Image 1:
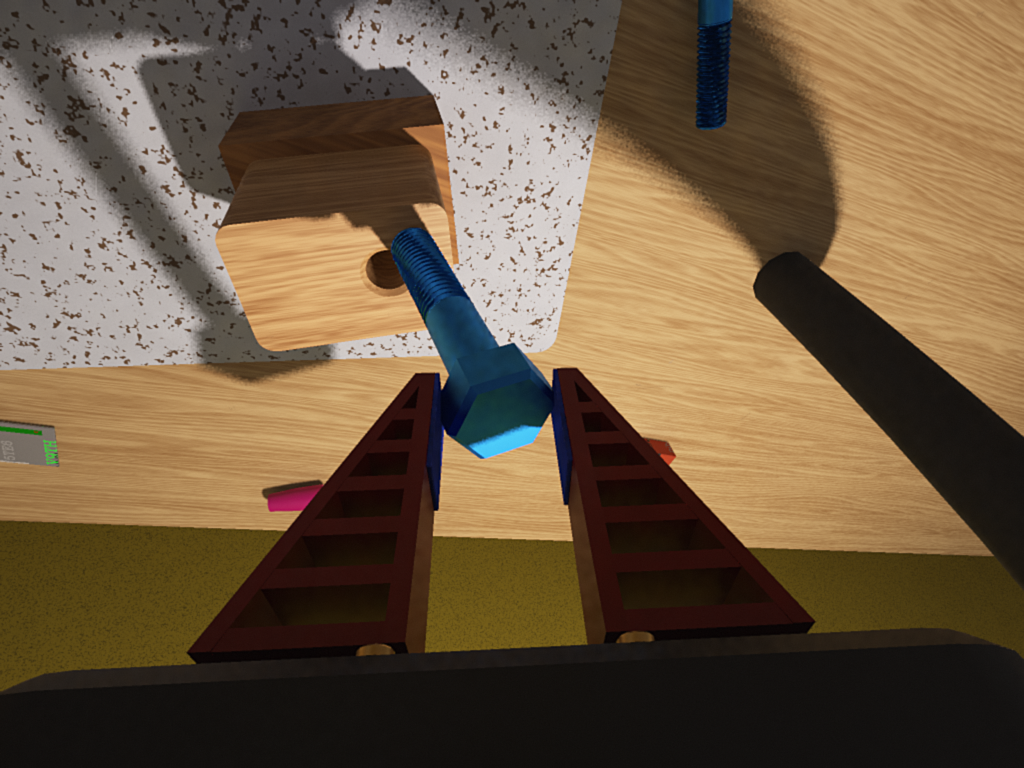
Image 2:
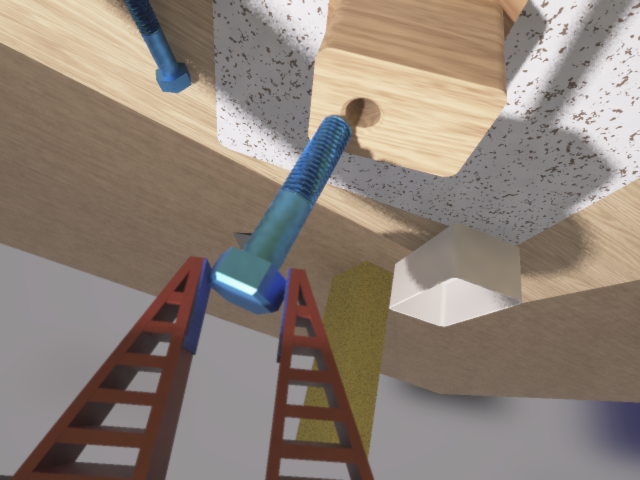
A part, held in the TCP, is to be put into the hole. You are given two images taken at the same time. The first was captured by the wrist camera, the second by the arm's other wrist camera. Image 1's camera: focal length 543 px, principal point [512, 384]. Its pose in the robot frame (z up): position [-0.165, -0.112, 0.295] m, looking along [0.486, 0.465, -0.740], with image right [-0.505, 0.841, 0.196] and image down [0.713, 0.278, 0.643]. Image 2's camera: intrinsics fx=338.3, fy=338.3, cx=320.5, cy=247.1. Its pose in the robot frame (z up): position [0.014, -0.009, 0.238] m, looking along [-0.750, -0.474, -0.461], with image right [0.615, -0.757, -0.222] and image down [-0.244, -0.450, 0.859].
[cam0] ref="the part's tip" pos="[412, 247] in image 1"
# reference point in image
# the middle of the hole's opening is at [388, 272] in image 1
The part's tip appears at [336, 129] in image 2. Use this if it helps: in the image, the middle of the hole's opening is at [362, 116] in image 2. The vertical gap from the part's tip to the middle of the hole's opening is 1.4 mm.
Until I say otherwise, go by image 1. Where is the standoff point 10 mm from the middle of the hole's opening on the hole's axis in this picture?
[389, 286]
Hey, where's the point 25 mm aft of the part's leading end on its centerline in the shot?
[431, 281]
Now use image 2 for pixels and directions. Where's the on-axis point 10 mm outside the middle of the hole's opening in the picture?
[358, 132]
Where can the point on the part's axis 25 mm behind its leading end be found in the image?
[315, 165]
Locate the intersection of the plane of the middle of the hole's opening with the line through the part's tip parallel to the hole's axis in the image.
[337, 127]
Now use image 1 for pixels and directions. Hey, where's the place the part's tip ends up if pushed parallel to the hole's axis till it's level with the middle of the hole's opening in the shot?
[412, 245]
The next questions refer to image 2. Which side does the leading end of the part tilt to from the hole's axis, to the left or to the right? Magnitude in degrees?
10 degrees right
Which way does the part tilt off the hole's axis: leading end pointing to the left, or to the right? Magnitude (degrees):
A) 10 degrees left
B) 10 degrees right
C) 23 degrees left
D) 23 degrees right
B
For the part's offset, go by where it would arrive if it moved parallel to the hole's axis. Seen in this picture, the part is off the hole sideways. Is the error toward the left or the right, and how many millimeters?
Toward the left, 10 mm
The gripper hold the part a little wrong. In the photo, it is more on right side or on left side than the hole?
Left side
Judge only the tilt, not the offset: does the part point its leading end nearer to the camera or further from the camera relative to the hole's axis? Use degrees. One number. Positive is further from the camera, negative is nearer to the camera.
0
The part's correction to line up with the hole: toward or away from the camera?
Toward
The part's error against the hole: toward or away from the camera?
Away
